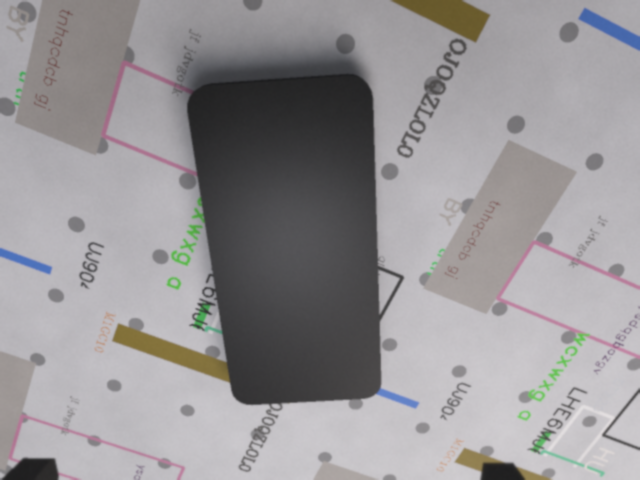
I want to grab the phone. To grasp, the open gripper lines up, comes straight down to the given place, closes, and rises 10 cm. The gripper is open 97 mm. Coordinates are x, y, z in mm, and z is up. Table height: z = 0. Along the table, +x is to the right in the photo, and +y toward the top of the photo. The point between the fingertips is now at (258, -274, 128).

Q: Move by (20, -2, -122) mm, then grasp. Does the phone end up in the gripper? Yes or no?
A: No

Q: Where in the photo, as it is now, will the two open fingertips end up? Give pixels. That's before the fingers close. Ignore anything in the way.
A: (229, 258) and (447, 261)

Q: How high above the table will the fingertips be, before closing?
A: 6 mm

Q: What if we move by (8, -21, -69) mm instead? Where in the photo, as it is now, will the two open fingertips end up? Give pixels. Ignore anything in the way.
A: (175, 365) and (442, 368)

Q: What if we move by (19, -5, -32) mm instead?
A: (176, 394) and (512, 398)

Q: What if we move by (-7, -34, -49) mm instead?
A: (122, 431) and (409, 434)

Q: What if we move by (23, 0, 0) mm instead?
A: (158, 467) and (581, 471)
